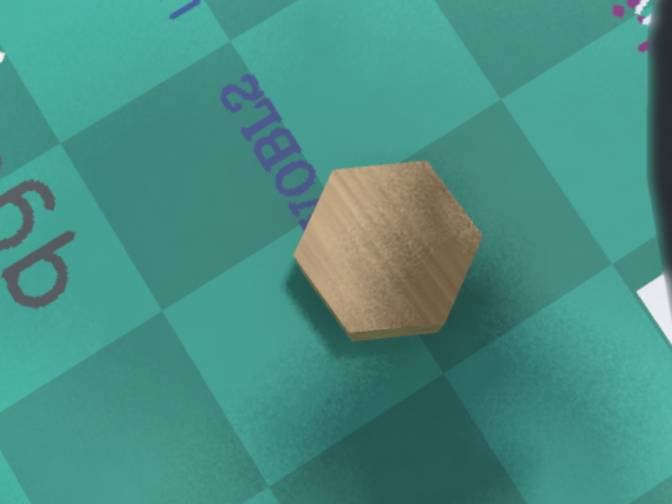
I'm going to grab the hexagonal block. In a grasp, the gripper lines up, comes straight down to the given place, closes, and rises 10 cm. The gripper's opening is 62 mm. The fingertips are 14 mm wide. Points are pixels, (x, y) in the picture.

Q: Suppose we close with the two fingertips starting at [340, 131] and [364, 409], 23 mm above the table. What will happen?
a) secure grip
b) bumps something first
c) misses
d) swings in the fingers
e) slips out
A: a
